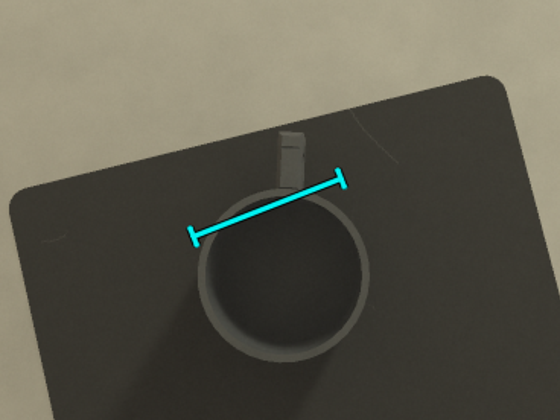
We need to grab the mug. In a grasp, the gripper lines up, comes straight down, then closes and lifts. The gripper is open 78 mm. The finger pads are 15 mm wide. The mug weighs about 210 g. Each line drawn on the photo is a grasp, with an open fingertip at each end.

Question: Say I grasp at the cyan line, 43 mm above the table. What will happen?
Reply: It's held firmly, and lifts cleanly.
